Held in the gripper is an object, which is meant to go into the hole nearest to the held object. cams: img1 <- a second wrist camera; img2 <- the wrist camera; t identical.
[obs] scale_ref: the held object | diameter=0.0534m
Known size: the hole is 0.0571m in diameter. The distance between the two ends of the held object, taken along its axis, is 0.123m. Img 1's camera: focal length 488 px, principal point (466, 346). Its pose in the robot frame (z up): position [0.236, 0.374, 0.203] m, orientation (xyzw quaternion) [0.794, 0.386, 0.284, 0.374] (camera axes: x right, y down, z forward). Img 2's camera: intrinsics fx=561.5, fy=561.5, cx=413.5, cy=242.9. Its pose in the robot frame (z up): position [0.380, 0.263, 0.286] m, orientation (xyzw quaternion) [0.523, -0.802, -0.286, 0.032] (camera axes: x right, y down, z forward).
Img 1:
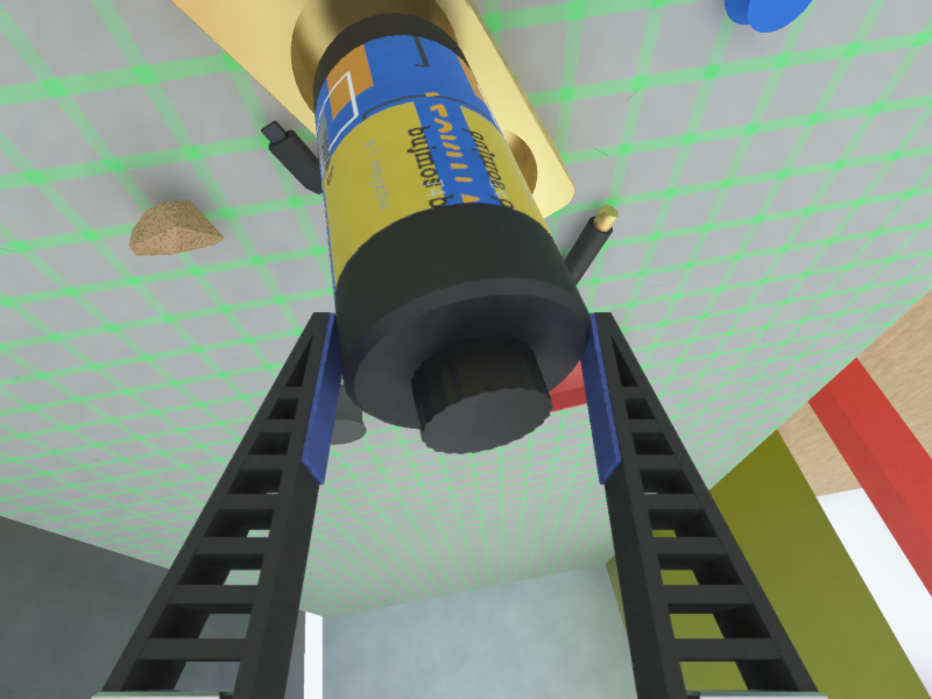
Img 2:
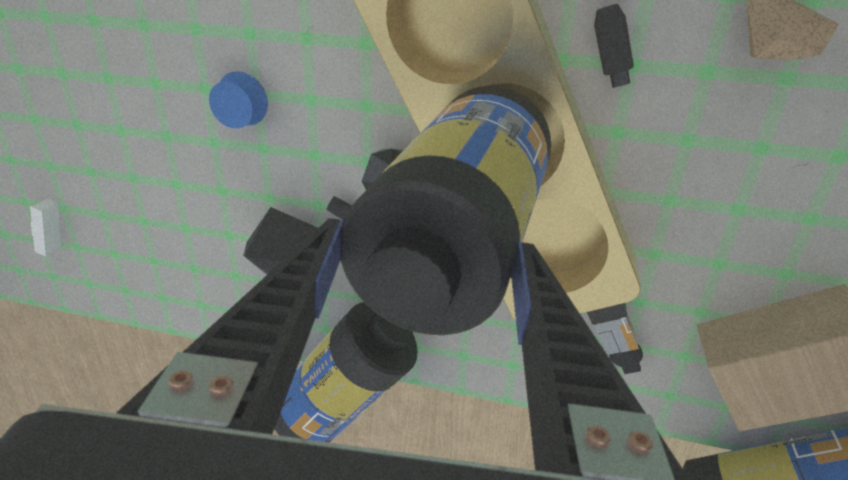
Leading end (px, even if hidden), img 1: (395, 100)
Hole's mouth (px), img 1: (378, 70)
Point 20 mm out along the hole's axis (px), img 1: (382, 101)
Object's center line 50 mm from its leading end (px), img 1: (422, 193)
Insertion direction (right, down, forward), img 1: [-0.16, -0.81, 0.56]
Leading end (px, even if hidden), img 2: (492, 143)
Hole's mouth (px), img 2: (503, 143)
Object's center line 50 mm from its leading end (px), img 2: (466, 186)
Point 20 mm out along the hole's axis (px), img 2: (498, 158)
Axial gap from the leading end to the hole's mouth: 13 mm
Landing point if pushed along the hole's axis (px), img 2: (495, 133)
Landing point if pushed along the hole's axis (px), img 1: (392, 81)
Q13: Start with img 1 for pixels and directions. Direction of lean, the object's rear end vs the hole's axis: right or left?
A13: Right
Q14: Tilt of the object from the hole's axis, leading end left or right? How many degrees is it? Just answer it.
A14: Left, 4°
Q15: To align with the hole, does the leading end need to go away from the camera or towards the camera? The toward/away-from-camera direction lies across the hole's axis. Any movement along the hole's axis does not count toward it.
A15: Towards
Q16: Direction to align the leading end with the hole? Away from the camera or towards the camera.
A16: Towards
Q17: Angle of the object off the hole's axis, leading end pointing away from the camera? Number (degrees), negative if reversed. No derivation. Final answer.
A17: 0
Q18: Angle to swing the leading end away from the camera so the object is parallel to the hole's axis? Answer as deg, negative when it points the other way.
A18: 0
